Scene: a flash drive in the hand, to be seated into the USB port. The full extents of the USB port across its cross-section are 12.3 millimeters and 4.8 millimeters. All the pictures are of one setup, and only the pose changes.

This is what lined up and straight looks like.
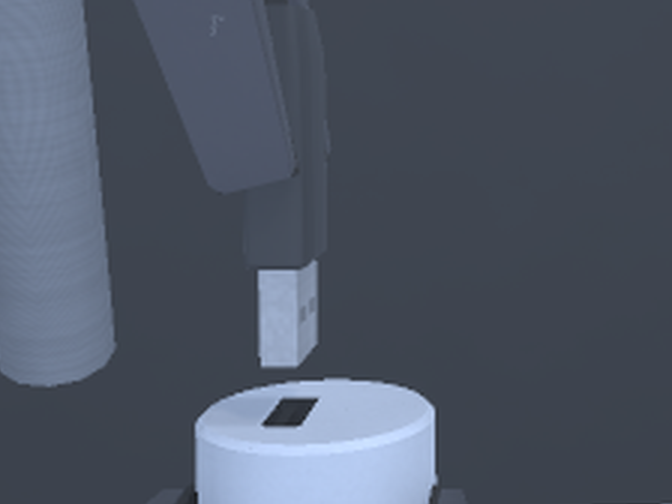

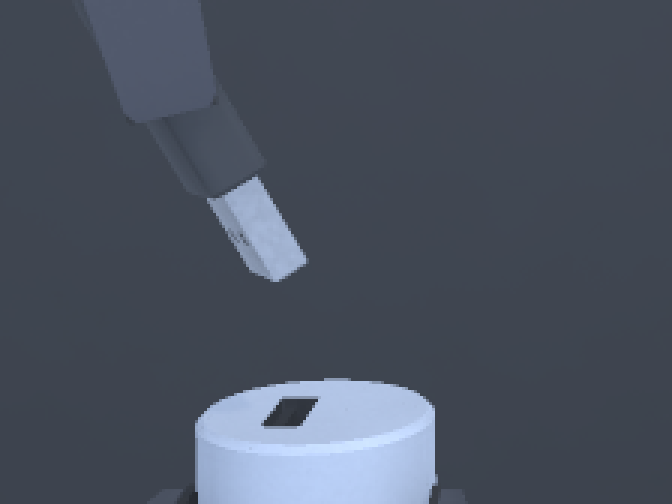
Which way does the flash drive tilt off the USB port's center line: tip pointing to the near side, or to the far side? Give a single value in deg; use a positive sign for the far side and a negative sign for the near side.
5
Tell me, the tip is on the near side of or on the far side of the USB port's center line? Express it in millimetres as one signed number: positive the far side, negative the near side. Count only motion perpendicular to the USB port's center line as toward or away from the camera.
-3
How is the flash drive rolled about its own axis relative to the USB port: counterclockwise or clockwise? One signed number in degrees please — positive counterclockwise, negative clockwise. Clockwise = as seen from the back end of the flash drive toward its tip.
28
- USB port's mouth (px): [291, 411]

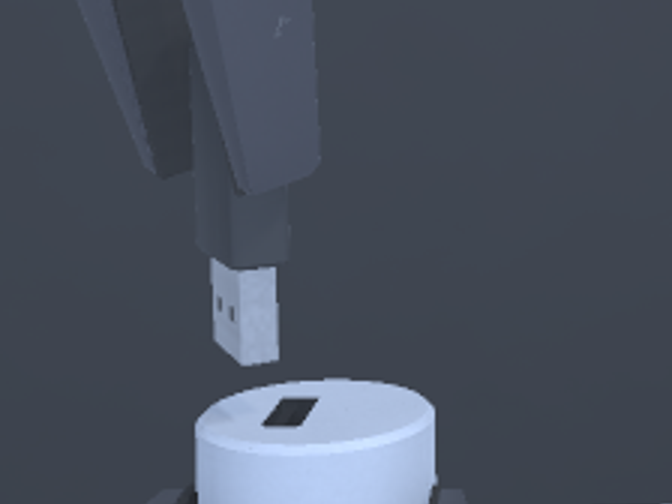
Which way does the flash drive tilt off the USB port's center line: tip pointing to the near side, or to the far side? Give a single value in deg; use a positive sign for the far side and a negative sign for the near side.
3
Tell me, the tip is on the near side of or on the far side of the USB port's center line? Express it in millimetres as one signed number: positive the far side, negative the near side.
2
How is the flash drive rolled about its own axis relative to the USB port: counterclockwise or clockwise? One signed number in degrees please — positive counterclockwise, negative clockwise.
31
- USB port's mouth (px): [291, 411]
